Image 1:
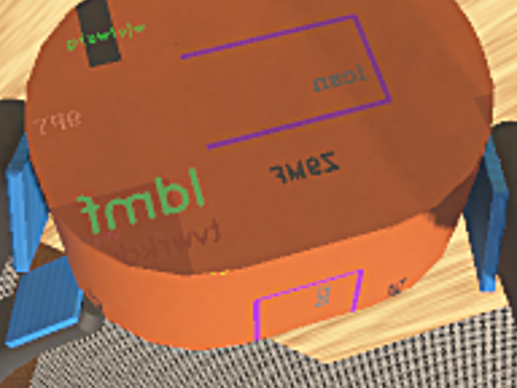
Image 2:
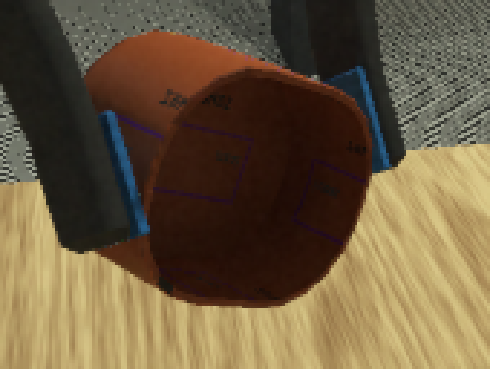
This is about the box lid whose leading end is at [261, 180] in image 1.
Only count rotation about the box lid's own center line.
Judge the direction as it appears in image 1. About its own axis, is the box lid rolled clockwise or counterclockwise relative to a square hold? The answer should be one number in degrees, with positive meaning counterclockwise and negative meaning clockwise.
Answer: 19

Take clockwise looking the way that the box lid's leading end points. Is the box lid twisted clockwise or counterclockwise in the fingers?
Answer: Counterclockwise

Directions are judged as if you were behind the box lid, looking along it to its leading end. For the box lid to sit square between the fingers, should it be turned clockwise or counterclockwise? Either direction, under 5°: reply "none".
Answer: Clockwise

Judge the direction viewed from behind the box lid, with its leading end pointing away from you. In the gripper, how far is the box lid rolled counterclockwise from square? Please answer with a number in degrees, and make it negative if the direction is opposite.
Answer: 19
